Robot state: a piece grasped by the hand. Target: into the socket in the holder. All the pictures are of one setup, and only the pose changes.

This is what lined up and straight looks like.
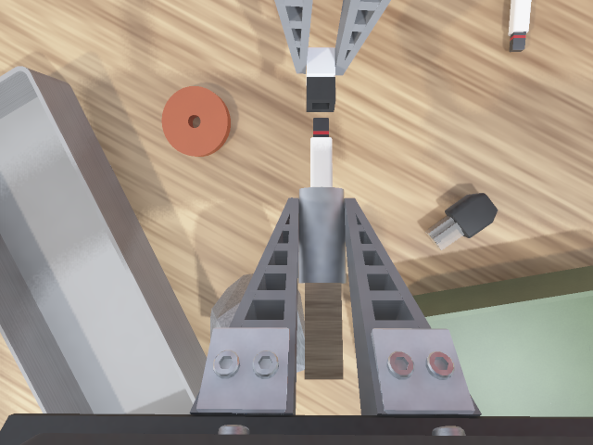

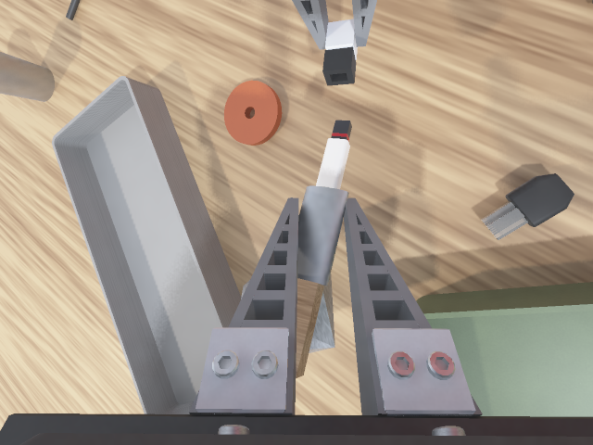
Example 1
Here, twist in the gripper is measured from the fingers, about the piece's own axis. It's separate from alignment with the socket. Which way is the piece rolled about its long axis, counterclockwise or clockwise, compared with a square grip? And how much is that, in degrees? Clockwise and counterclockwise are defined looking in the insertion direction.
Counterclockwise, 18.3 degrees
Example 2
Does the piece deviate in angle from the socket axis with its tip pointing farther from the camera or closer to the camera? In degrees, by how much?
Closer, 0.3 degrees
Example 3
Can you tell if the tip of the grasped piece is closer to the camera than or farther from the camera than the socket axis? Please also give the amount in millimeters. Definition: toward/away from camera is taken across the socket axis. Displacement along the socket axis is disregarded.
Farther, 3 mm
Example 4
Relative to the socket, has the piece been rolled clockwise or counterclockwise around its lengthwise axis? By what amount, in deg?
Counterclockwise, 2.3 degrees
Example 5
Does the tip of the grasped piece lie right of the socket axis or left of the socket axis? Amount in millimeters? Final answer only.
Right, 3 mm
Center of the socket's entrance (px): (338, 77)
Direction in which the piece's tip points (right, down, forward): [0.25, -0.94, 0.24]

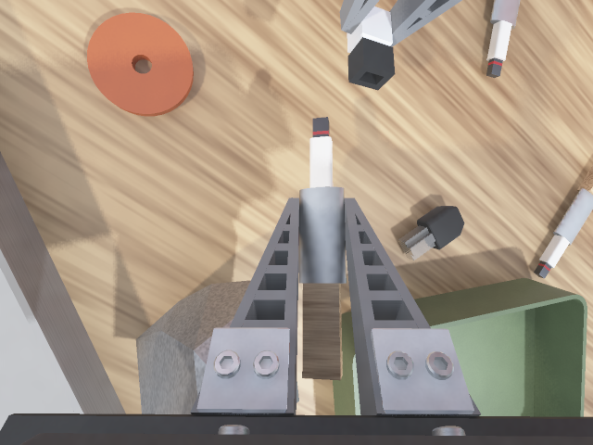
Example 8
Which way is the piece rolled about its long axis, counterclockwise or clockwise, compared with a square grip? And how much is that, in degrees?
Counterclockwise, 10.6 degrees
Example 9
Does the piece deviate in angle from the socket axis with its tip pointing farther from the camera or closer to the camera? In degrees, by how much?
Closer, 0.6 degrees
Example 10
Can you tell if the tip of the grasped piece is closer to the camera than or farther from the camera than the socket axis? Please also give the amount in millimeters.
Farther, 22 mm
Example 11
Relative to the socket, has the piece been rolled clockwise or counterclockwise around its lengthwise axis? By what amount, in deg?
Counterclockwise, 33.1 degrees
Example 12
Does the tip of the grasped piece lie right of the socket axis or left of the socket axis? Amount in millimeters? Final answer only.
Left, 17 mm
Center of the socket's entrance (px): (371, 78)
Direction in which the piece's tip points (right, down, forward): [0.01, -0.97, 0.23]

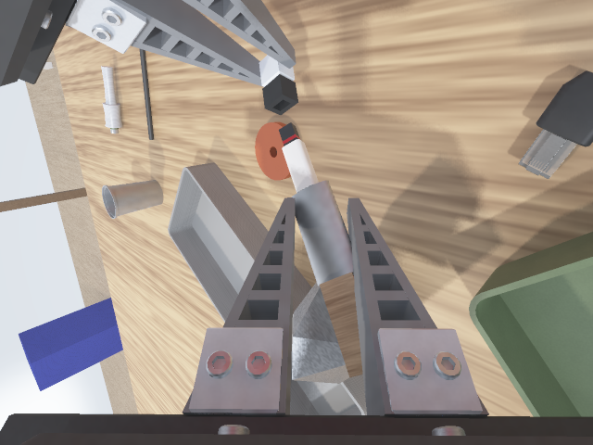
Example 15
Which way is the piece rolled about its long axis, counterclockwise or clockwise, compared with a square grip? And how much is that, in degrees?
Counterclockwise, 27.3 degrees
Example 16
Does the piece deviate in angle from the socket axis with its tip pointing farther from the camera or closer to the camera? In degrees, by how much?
Farther, 2.5 degrees
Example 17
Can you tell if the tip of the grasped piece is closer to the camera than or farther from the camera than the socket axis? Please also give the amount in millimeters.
Closer, 3 mm
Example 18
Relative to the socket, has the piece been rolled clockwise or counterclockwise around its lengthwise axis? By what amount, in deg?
Clockwise, 17.9 degrees
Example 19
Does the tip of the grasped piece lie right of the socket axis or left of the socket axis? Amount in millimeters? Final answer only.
Right, 1 mm
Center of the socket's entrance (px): (281, 105)
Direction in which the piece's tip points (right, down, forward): [-0.30, -0.90, 0.31]

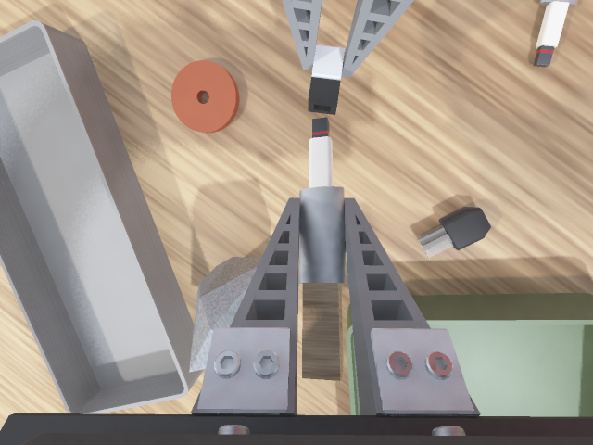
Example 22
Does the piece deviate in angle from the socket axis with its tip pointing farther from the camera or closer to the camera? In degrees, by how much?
Farther, 5.5 degrees
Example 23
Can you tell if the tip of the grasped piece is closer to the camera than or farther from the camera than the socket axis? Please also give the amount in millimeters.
0 mm
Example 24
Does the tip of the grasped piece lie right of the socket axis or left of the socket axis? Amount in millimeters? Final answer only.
0 mm
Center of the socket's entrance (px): (322, 108)
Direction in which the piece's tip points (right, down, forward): [0.00, -0.97, 0.24]

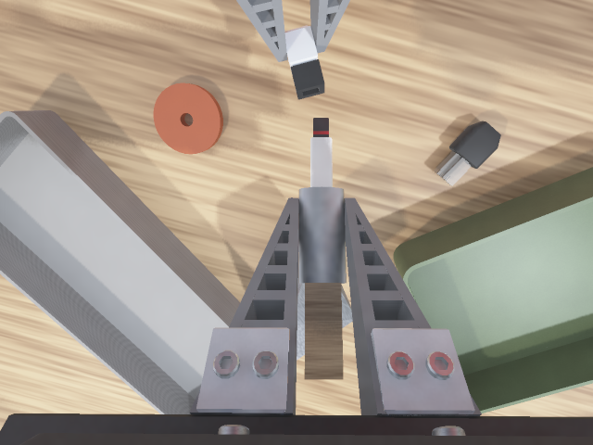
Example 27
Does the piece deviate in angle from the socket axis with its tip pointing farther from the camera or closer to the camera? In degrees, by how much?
Farther, 13.0 degrees
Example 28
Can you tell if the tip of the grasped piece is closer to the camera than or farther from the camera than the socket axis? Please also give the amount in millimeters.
Closer, 1 mm
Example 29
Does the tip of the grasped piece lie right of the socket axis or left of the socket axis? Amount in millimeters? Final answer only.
Right, 1 mm
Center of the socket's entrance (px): (311, 92)
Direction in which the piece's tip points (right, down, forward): [0.00, -0.97, 0.24]

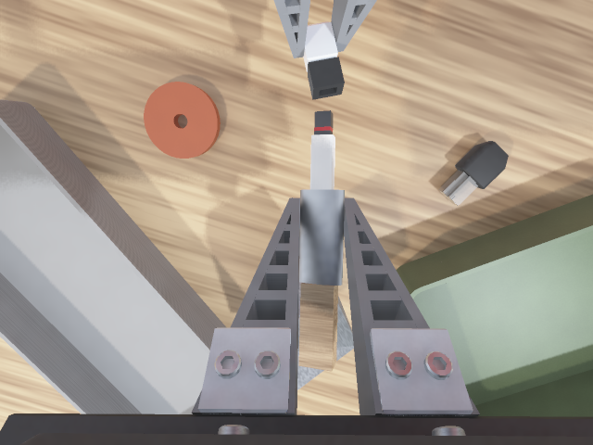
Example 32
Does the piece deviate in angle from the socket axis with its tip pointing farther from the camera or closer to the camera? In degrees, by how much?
Closer, 4.4 degrees
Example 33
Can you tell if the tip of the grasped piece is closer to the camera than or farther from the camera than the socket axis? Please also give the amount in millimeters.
0 mm
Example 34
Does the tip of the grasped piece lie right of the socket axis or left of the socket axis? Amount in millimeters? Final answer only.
Left, 3 mm
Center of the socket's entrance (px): (328, 91)
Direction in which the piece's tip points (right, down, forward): [0.02, -1.00, 0.00]

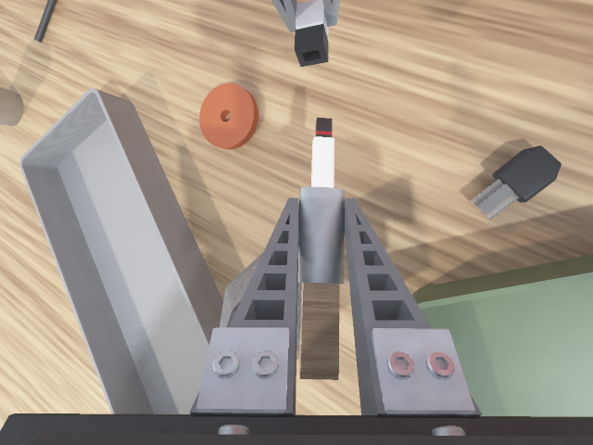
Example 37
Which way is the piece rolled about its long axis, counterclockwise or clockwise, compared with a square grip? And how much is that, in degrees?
Clockwise, 4.0 degrees
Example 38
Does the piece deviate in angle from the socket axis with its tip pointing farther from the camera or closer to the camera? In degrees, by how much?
Closer, 5.8 degrees
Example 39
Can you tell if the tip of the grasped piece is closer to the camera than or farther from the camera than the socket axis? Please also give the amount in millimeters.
Farther, 10 mm
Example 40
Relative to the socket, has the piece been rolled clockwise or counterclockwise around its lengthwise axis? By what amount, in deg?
Clockwise, 19.3 degrees
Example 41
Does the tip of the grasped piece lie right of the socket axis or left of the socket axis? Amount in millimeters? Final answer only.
Right, 5 mm
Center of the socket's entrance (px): (311, 55)
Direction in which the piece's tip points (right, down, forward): [0.04, -0.97, 0.24]
